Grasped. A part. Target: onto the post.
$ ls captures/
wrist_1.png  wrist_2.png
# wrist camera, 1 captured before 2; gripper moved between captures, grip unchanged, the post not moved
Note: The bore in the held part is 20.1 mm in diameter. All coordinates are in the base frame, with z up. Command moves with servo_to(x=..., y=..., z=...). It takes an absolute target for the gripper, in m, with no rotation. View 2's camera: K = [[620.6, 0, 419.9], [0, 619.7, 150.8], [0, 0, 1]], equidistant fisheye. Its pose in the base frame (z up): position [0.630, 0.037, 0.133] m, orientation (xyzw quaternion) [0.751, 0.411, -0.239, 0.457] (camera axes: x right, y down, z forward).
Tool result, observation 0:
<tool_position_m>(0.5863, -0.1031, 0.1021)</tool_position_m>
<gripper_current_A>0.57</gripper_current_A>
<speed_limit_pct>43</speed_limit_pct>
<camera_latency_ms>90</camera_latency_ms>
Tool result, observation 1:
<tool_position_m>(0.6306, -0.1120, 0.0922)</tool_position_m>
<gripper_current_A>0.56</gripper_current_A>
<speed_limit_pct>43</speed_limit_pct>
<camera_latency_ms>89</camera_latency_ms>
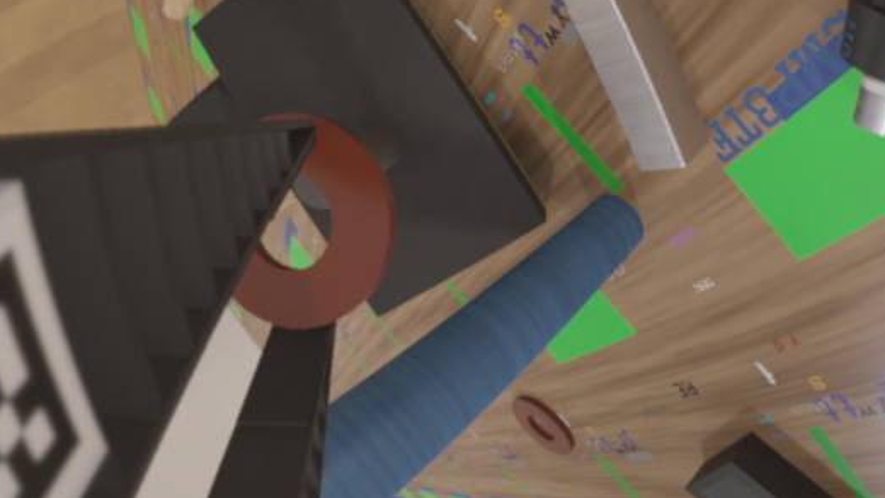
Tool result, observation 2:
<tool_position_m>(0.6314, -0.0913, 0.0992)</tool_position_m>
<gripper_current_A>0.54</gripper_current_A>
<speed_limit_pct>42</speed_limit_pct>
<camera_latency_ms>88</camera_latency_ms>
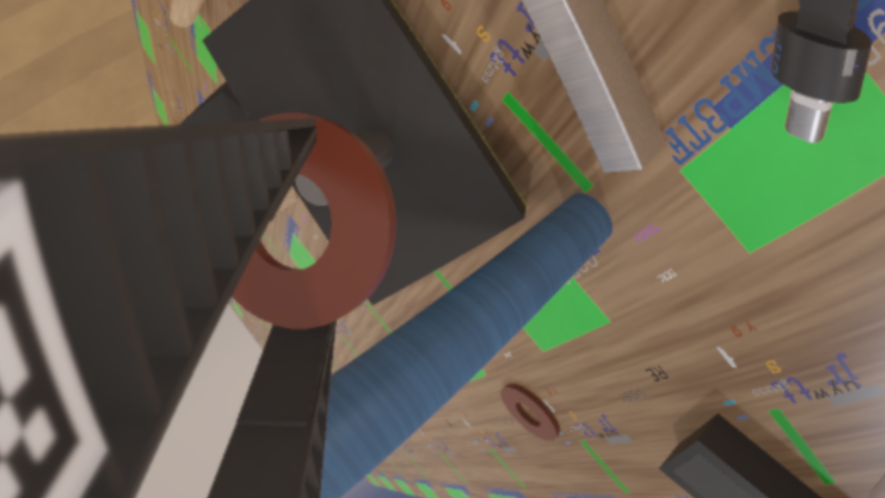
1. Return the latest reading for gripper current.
0.54 A
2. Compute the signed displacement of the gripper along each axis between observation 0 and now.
(0.0451, 0.0118, -0.0029)
